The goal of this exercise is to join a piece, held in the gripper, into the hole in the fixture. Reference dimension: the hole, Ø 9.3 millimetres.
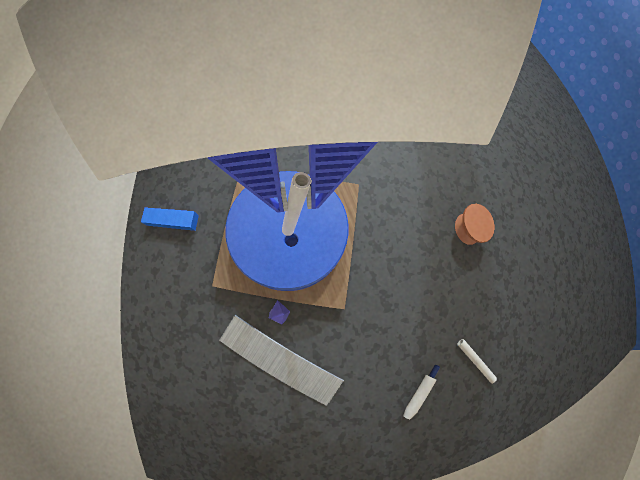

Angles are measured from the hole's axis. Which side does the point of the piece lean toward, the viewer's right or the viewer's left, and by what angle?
The viewer's left, 8.7°

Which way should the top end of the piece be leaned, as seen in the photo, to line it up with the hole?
Left

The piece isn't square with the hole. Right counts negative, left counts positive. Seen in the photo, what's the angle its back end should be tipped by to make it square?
8.7°
